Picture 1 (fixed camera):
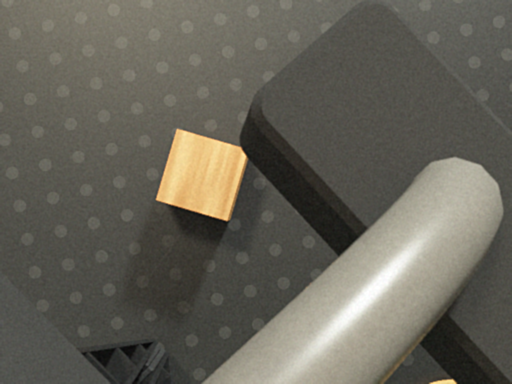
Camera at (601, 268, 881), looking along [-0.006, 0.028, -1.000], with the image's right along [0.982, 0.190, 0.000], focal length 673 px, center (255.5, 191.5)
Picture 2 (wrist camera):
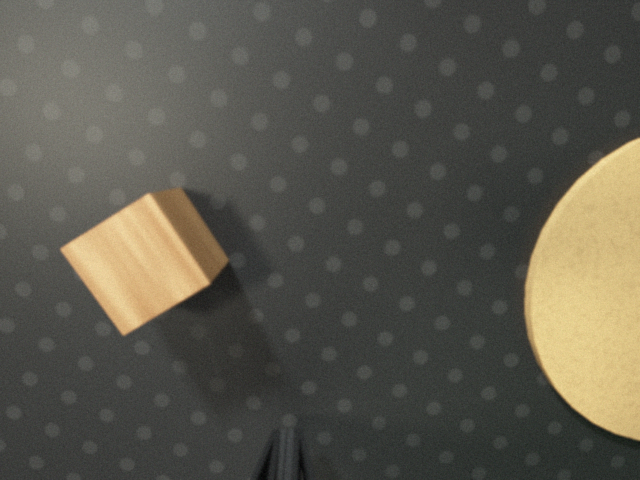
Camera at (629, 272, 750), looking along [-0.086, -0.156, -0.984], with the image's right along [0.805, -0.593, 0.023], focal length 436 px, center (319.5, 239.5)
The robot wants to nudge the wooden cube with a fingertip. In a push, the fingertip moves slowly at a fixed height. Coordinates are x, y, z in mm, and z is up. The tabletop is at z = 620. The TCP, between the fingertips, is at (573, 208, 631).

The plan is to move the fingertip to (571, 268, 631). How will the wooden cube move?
It slides, and turns clockwise by about 30° (seen from above).
